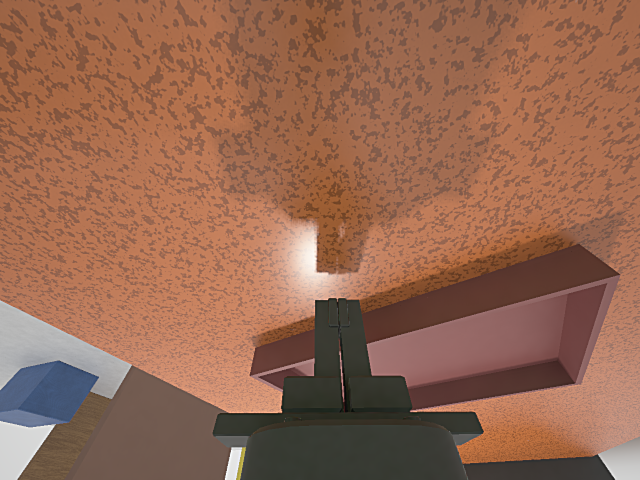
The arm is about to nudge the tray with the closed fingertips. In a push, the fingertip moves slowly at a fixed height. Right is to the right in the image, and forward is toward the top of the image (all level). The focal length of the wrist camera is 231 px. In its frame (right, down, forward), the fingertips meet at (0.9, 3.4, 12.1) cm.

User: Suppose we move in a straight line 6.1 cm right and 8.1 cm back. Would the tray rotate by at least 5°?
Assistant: No.
